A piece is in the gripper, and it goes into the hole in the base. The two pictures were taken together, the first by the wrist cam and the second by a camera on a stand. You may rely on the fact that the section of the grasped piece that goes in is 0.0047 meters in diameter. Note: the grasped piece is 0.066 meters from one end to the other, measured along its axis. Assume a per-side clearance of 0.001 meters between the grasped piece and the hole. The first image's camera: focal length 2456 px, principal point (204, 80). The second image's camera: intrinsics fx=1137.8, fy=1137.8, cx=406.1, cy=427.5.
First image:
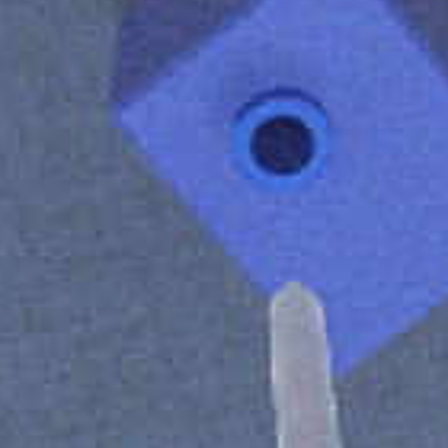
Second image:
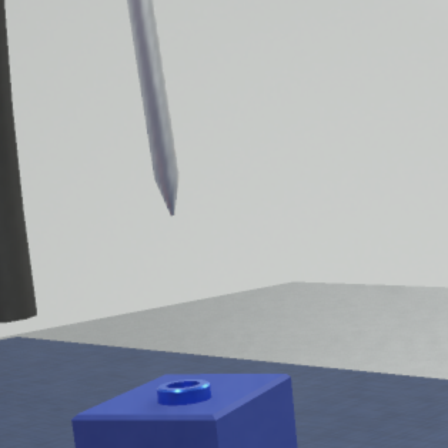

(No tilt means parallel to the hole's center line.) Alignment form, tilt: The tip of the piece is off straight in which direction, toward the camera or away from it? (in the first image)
The tip is off straight by 2° away from the camera.
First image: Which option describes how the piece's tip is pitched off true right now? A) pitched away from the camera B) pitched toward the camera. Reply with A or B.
A
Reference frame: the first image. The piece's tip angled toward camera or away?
away
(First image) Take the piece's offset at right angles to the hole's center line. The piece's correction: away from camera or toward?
Toward the camera.
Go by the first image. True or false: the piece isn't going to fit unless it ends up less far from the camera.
True
